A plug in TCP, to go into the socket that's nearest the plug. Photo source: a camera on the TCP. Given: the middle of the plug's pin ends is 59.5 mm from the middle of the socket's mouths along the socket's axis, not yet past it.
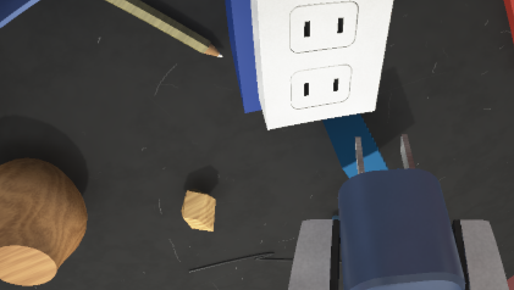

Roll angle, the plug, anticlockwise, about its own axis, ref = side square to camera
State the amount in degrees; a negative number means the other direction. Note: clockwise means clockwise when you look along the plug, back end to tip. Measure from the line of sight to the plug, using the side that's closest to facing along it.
-8

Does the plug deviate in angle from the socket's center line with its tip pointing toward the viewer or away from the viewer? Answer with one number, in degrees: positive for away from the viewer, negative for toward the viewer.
11

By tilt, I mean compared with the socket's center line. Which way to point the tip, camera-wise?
Toward the camera.

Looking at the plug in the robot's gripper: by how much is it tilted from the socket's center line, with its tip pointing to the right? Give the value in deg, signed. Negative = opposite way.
11

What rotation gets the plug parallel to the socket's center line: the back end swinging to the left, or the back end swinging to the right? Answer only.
right

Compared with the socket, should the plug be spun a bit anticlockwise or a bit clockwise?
clockwise

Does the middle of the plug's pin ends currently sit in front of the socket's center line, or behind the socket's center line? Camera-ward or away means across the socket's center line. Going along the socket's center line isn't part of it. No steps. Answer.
behind

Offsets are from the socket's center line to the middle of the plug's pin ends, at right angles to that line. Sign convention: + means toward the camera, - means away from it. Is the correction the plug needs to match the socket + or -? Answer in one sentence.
The correction is +.
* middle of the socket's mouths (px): [324, 27]
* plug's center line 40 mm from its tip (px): [401, 266]
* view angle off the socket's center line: 34°
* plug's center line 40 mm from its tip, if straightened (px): [442, 267]
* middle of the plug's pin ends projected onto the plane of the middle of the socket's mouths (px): [323, 34]
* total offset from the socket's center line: 3.4 mm
